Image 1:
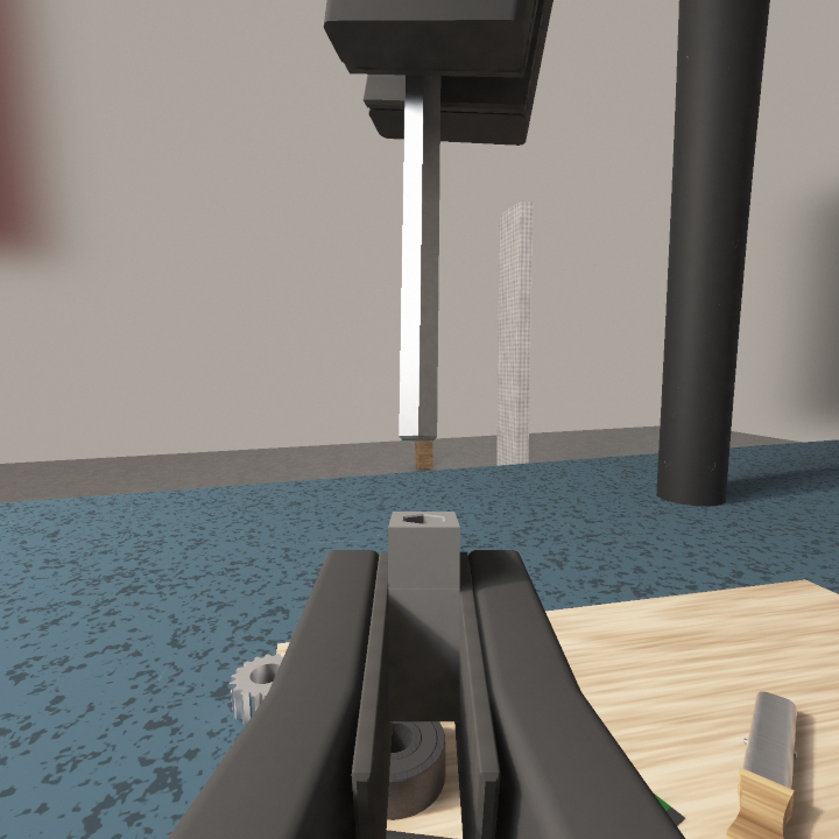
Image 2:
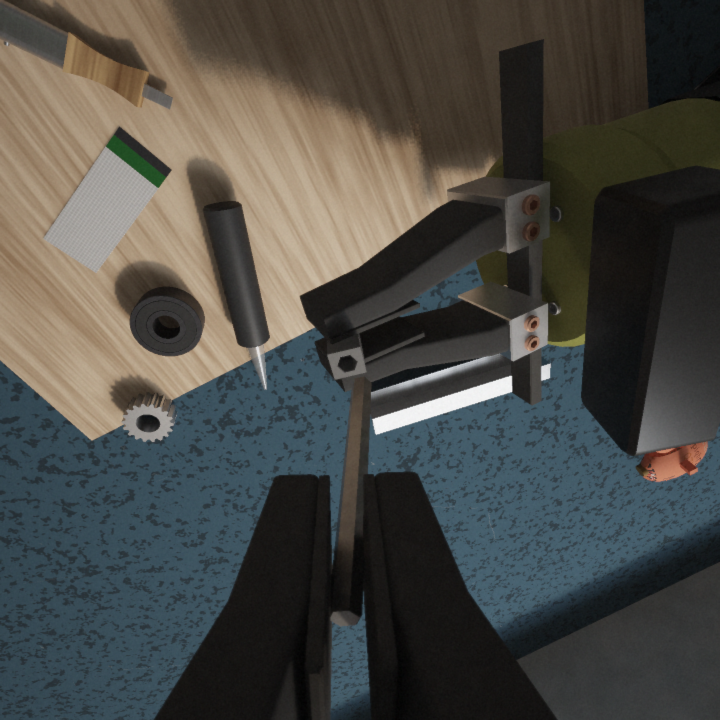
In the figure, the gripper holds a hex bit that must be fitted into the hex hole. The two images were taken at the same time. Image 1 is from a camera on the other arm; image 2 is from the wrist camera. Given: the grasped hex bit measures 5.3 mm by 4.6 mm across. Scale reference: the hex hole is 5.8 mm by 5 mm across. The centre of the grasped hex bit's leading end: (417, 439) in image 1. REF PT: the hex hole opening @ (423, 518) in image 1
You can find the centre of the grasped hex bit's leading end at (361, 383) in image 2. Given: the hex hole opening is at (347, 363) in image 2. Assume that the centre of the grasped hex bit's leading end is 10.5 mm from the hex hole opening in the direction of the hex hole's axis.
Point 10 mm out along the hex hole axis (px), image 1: (423, 442)
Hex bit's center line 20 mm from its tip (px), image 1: (420, 283)
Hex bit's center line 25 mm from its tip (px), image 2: (356, 449)
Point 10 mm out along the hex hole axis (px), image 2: (349, 383)
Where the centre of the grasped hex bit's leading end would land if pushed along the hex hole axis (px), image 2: (358, 363)
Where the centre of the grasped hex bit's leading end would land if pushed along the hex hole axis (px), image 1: (417, 524)

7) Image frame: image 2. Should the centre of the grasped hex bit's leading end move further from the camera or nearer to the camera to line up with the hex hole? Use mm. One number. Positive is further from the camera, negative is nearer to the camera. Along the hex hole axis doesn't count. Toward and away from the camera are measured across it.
0

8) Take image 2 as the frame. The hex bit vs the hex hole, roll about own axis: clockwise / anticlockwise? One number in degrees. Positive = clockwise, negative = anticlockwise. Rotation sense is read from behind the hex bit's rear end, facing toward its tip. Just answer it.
-0.9

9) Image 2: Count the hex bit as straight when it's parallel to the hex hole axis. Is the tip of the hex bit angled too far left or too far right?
Too far right

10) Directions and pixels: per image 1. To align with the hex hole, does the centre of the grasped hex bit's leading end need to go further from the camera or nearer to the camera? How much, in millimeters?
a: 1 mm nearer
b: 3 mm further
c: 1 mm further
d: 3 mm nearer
b

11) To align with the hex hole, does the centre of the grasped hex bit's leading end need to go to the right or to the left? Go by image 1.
Right

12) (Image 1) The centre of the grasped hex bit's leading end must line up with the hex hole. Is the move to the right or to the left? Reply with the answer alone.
Right
